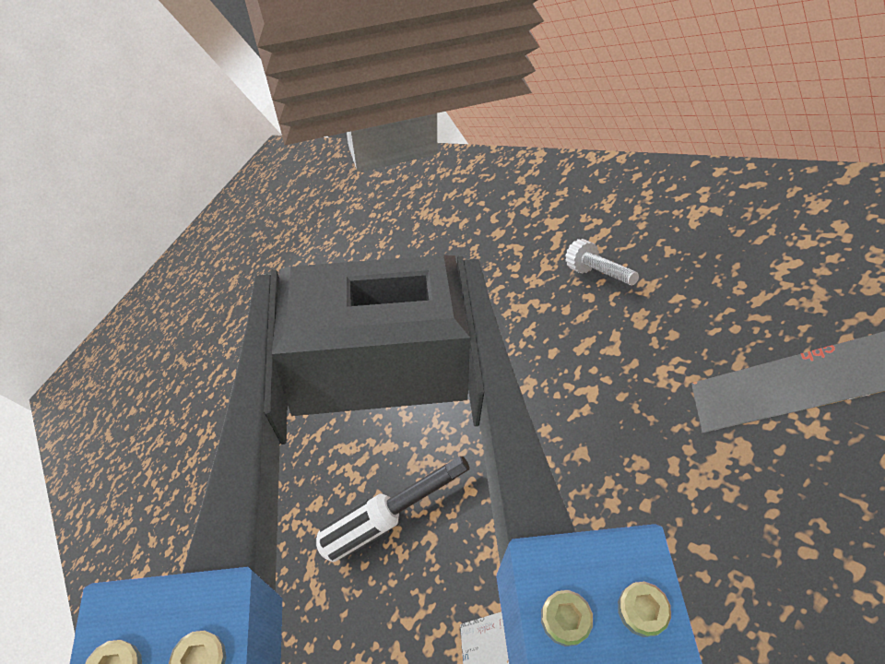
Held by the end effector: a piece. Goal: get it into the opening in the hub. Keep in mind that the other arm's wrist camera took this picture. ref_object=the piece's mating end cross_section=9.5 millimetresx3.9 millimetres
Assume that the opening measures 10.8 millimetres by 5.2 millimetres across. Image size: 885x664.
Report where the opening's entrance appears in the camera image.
(388, 288)

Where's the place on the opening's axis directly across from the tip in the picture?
(376, 153)

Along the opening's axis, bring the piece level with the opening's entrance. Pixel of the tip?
(402, 286)

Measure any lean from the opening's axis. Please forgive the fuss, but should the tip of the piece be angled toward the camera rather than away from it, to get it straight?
Yes

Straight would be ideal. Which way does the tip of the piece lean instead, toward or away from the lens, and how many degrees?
Away from the lens, 13.5°

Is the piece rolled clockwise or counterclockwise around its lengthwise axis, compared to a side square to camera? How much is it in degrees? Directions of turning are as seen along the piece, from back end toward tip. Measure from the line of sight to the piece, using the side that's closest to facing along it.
12.1° counterclockwise

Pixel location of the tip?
(393, 152)

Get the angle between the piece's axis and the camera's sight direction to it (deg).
45.5

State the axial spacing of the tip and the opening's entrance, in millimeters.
21

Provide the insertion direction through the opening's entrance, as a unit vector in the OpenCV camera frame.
[0.01, 0.68, 0.73]

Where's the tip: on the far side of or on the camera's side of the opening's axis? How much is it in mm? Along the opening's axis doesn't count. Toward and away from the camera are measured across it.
0 mm

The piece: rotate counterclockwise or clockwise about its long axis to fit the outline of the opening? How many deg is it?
11.5° clockwise

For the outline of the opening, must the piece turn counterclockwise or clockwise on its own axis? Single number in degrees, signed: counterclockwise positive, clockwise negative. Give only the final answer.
-11.5
